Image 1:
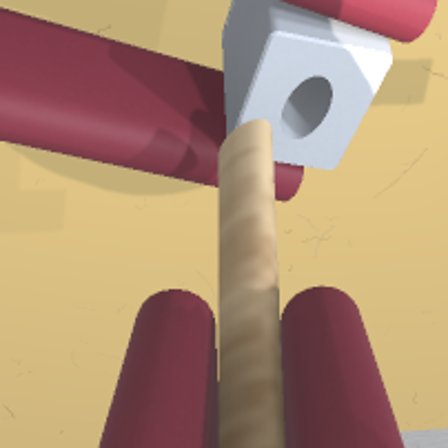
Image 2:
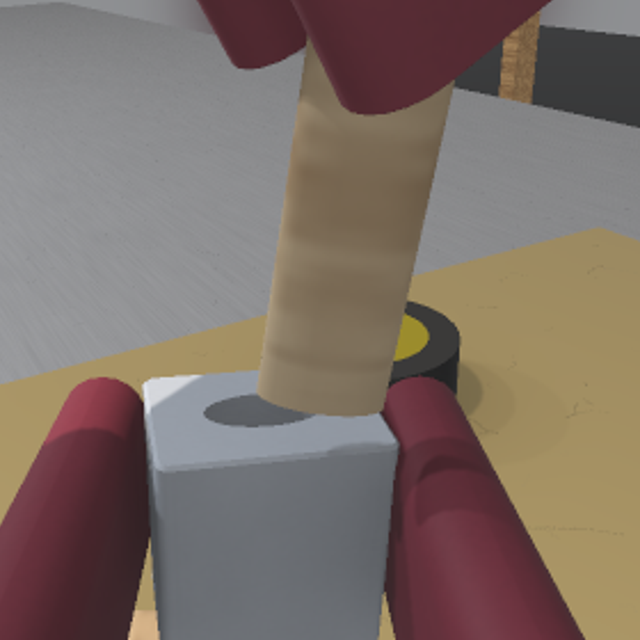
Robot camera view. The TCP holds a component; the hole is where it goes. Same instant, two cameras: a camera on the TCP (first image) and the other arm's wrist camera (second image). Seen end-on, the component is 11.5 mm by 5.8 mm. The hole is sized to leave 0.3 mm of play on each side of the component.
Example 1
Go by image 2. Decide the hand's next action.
Swing the component's tail end 6° left, pivoting on its tip. Roll it 12° counterclockwise, as seen from its tail end. Shift the component 5 mm left and 7 mm away from the camera. Then guide it straight in.

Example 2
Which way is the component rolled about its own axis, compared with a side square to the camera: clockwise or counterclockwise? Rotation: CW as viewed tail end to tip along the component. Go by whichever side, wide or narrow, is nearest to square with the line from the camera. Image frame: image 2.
counterclockwise

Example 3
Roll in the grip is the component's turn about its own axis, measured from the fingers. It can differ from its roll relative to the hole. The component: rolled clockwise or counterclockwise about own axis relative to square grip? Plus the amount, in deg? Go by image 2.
28° clockwise
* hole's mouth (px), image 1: (306, 108)
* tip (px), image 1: (244, 144)
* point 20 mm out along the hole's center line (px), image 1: (321, 217)
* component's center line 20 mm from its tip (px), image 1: (247, 270)
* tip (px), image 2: (320, 398)
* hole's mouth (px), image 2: (263, 409)
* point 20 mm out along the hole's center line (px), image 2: (268, 217)
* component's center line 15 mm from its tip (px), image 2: (349, 238)
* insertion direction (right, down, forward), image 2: [-0.01, 0.90, 0.44]
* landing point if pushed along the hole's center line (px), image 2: (317, 452)
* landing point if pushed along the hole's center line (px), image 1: (242, 115)
